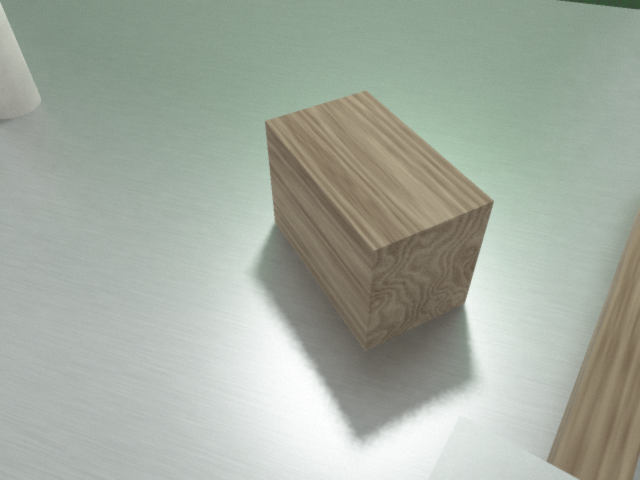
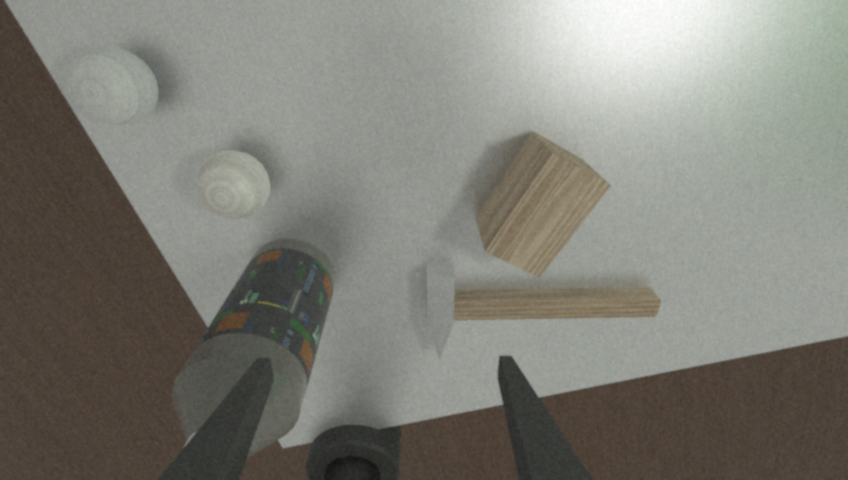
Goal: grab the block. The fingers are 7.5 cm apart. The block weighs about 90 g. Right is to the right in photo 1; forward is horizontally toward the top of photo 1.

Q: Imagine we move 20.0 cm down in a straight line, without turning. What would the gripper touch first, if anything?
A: The table
